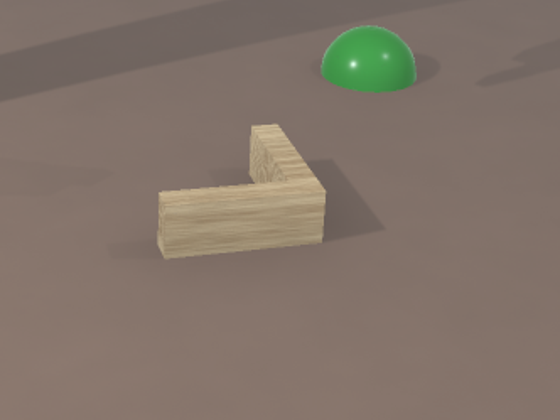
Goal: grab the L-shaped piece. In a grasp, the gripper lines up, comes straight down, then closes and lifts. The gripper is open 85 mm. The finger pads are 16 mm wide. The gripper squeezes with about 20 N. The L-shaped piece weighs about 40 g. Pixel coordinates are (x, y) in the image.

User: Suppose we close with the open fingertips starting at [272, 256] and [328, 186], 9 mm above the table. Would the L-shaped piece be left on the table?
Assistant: Yes
